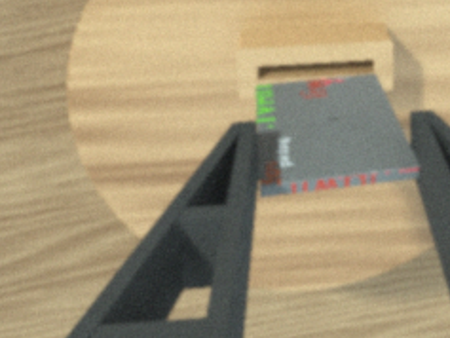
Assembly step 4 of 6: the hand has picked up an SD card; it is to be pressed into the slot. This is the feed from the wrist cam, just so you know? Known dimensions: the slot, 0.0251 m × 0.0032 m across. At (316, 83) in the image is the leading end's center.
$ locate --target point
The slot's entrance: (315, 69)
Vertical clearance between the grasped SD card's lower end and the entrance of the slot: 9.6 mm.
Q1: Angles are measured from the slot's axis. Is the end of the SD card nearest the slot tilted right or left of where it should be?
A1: left
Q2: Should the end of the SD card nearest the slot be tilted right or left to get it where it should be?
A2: right
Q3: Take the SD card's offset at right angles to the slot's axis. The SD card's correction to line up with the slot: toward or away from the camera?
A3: Away
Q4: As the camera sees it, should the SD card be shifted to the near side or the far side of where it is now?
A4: the far side
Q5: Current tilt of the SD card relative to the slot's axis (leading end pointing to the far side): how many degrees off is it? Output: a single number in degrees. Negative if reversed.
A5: 0
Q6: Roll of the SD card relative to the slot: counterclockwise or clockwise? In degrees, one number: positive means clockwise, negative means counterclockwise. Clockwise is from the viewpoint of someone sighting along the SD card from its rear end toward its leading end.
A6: 0
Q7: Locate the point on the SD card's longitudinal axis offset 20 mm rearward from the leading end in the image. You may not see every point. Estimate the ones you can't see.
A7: (330, 138)
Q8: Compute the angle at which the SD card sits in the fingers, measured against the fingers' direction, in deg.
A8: 5°
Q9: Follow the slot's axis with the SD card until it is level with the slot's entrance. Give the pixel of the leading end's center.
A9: (315, 62)
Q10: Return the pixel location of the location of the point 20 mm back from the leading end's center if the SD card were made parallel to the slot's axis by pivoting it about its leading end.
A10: (320, 140)
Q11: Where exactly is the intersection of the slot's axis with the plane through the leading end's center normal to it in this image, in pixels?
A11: (317, 91)
